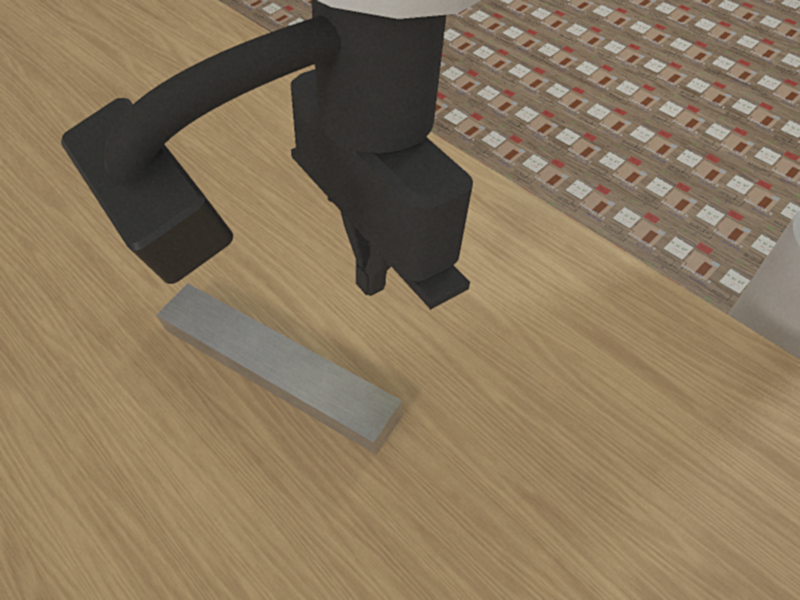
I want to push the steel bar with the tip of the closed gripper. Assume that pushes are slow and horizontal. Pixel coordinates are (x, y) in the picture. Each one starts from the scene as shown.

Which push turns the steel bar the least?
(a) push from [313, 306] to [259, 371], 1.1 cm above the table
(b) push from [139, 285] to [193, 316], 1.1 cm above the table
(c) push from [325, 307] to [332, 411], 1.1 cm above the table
(b)

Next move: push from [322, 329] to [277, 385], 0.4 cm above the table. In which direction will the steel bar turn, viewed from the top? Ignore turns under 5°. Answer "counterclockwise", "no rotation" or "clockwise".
clockwise

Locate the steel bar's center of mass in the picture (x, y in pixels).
[275, 363]

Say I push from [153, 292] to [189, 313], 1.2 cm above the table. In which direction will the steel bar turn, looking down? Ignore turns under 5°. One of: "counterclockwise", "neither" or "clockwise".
neither

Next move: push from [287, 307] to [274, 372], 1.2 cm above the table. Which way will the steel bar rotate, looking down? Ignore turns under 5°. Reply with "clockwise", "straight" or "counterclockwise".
straight
